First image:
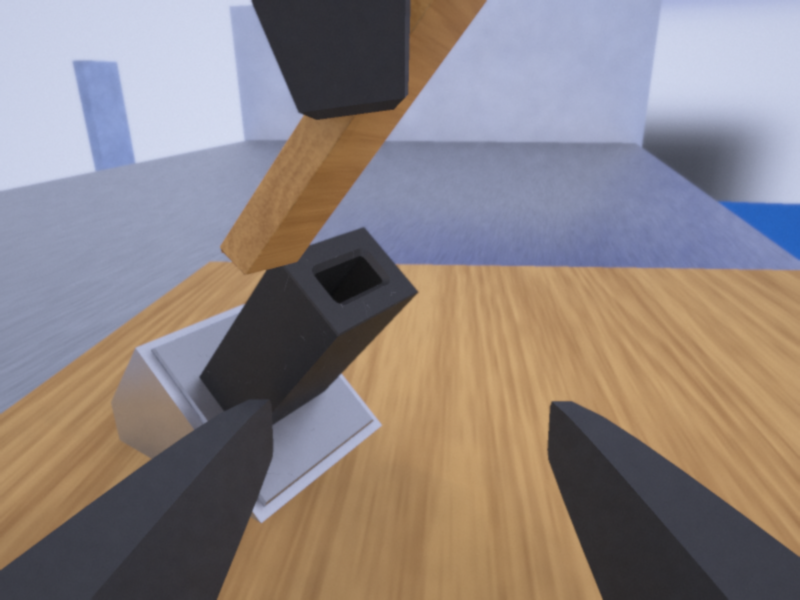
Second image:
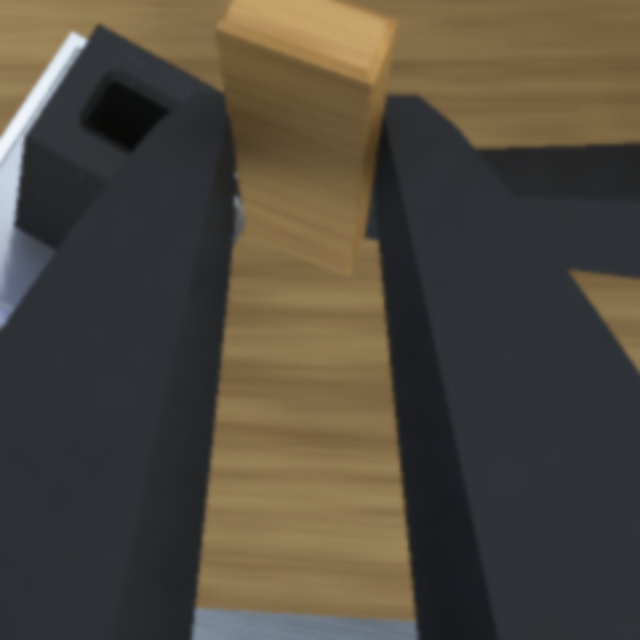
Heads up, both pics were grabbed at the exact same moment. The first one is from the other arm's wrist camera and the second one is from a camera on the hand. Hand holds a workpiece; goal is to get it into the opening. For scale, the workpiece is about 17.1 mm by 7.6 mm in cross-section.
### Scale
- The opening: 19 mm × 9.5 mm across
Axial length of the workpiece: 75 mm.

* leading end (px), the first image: [258, 257]
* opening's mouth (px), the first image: [352, 275]
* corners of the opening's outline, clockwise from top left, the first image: [315, 270], [364, 251], [387, 278], [339, 301]
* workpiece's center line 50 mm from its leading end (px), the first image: [412, 33]
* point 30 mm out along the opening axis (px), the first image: [419, 191]
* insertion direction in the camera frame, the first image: [-0.53, 0.57, 0.62]
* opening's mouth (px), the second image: [148, 125]
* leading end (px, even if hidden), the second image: [305, 235]
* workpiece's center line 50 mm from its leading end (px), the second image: [305, 113]
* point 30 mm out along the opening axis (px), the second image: [174, 56]
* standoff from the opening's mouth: 11 mm
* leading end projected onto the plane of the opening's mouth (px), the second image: [289, 251]
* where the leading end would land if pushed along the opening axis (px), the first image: [239, 289]
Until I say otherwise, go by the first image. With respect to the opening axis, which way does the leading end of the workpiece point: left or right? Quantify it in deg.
left, 1 deg
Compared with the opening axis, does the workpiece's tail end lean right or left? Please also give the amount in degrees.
right, 1 deg
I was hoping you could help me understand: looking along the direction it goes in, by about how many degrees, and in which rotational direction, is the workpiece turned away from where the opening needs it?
4° counterclockwise
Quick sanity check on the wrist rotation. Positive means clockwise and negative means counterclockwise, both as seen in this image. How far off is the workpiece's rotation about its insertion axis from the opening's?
-4°
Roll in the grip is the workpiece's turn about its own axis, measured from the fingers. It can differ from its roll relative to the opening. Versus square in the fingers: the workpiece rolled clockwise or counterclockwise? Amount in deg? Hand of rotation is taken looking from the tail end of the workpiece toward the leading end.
clockwise, 21 deg
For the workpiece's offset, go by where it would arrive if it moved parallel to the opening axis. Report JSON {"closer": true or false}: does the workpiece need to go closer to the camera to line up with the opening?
{"closer": false}
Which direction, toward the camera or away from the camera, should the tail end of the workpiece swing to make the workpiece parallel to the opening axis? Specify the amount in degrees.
toward, 14 deg
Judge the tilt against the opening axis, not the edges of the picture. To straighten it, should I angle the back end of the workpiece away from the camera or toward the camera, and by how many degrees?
Toward the camera, 14 degrees
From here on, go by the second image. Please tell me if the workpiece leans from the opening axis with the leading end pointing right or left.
right
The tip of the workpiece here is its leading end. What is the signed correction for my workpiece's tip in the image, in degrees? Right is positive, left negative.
-14°
